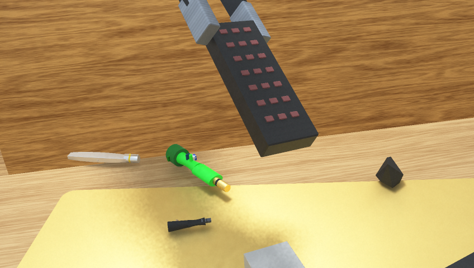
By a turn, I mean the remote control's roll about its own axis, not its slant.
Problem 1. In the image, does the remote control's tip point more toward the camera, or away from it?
Toward
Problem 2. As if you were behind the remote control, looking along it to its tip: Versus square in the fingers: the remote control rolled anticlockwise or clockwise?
Clockwise
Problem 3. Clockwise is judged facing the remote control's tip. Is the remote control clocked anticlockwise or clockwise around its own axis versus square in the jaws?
Anticlockwise
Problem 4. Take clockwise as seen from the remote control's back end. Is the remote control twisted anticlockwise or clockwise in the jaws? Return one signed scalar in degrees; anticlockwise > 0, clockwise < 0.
-19
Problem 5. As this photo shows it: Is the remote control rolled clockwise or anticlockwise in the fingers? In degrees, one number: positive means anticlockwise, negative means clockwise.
19
